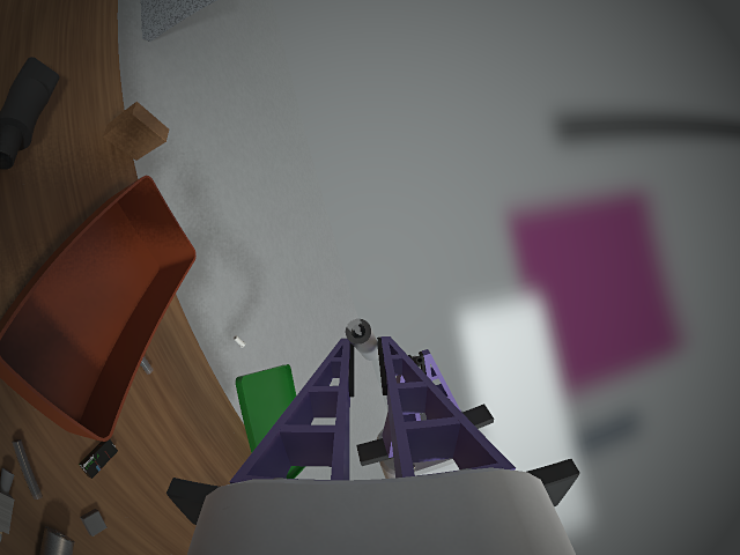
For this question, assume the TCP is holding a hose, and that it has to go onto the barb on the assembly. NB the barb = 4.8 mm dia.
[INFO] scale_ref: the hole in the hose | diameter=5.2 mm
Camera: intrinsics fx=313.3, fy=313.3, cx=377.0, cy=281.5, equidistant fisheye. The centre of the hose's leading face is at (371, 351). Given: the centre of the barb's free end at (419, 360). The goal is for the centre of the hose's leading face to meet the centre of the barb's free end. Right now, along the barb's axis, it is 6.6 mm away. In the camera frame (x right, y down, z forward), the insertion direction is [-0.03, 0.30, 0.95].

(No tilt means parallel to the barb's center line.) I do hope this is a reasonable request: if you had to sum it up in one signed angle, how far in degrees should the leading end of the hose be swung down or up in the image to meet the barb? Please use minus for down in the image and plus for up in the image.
+4°
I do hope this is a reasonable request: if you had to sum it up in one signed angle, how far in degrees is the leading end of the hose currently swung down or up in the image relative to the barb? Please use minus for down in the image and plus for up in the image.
-4°
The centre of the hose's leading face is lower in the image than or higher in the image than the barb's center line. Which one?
higher
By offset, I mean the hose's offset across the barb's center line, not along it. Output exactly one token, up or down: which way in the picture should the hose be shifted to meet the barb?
down
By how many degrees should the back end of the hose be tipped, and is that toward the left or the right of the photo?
7°, toward the right.
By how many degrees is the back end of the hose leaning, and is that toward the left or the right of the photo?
7°, toward the left.
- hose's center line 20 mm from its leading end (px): (366, 344)
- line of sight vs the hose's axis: 11 deg
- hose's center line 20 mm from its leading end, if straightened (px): (372, 347)
